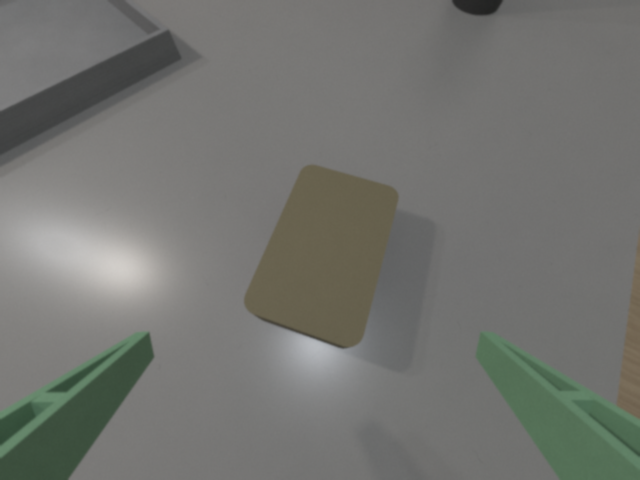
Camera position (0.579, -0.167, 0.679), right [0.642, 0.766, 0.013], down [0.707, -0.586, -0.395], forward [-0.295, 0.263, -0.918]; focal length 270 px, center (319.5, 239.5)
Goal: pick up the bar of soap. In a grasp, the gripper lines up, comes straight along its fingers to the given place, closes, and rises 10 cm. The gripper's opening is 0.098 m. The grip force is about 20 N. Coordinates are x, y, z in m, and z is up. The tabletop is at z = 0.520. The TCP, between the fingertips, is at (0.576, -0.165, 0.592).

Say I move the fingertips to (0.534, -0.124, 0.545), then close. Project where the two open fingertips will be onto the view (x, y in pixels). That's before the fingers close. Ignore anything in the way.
(234, 232) and (413, 233)

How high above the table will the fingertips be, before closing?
0.025 m

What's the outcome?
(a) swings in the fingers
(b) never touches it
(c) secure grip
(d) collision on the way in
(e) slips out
c
